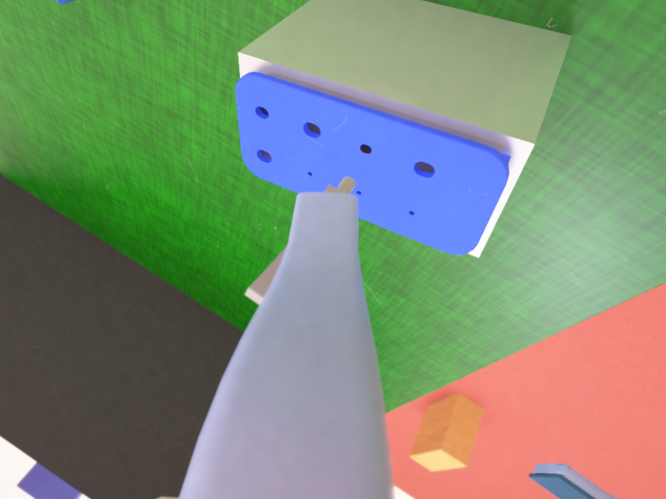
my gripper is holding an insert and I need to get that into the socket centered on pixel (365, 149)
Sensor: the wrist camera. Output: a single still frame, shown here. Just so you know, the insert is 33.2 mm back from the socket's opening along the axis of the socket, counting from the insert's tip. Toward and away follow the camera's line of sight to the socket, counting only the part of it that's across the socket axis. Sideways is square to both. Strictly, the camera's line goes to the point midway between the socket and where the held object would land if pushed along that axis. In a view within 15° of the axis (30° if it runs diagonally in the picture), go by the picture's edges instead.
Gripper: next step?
Tilt the insert's tail end 2.0 degrees left, pivoting on its leading end. Twist it 20.8 degrees counterclockwise, as seen from its tail end. Move the insert 2.6 mm left and 14.5 mm away from the camera. Then guide it straight in.

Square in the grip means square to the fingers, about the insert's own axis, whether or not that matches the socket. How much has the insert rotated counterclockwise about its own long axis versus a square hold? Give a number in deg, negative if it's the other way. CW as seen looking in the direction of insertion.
-24.9

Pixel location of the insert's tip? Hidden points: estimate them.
(350, 180)

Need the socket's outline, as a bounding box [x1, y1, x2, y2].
[360, 144, 371, 153]

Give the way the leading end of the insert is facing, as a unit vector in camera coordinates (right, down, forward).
[0.43, -0.64, 0.63]

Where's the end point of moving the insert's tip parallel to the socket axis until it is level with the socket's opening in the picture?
(394, 126)
